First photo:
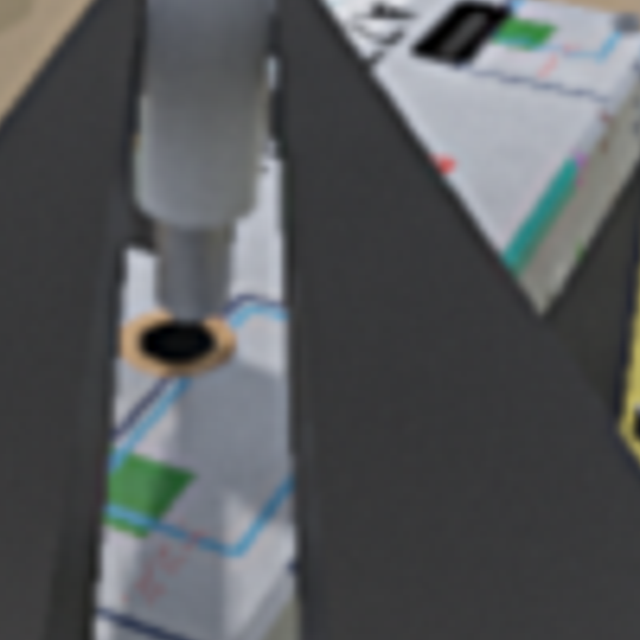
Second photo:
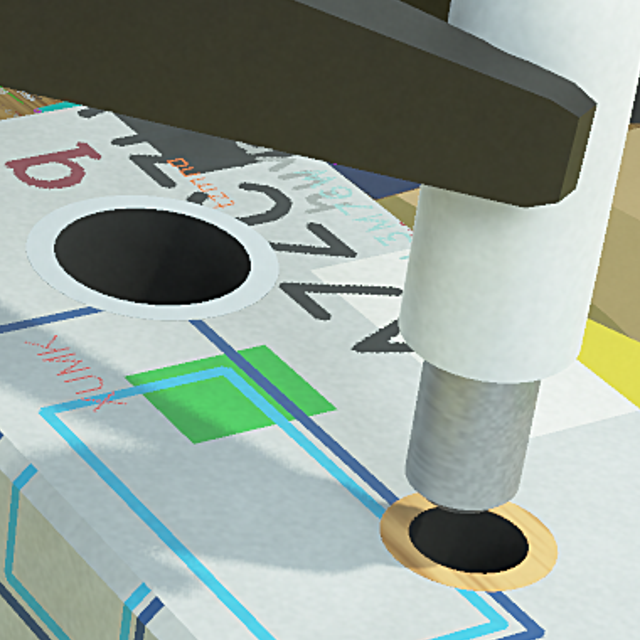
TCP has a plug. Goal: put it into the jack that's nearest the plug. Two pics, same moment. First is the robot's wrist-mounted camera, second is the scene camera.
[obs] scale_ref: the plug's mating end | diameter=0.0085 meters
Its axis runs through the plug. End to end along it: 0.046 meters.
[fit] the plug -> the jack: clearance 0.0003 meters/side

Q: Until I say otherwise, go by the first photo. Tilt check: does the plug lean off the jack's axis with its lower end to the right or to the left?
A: left
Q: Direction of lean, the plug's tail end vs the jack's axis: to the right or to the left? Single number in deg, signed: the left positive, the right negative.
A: -3.1
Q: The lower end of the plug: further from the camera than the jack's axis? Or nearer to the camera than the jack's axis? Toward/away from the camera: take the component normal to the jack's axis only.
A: nearer
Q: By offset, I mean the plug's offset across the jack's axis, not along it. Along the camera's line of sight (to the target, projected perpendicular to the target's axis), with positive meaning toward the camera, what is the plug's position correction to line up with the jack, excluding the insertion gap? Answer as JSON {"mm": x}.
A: {"mm": -0.9}
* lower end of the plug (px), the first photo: (191, 308)
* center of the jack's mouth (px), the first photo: (176, 342)
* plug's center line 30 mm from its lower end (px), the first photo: (206, 59)
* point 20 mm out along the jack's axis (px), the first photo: (175, 184)
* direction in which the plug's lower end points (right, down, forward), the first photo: [-0.05, 0.90, 0.43]
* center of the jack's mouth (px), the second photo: (468, 539)
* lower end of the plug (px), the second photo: (459, 489)
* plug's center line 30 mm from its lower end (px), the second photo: (527, 133)
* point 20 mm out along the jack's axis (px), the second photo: (516, 309)
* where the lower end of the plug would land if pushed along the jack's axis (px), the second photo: (448, 544)
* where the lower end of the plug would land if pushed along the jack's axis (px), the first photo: (191, 346)
